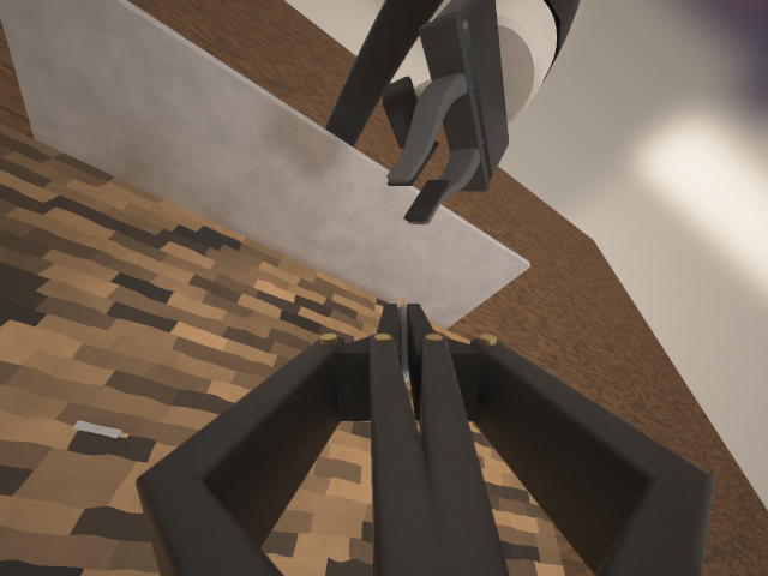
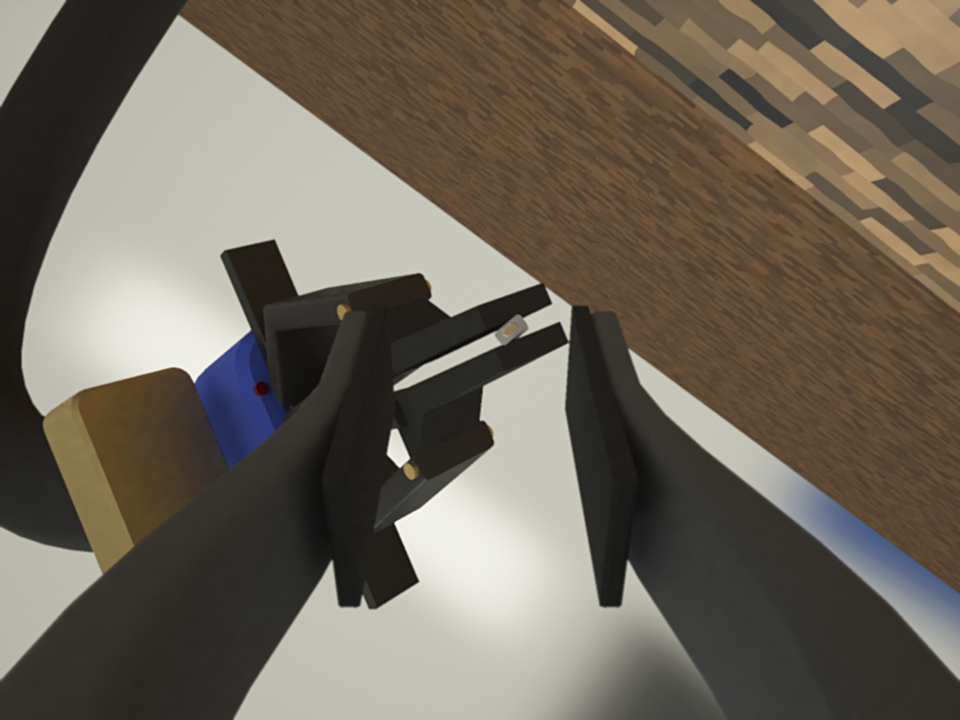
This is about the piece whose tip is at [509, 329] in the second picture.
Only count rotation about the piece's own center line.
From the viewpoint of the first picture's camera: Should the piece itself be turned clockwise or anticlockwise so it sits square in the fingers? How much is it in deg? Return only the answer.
16.6° anticlockwise

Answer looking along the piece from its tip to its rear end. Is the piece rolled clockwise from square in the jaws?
no

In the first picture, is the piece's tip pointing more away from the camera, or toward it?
away
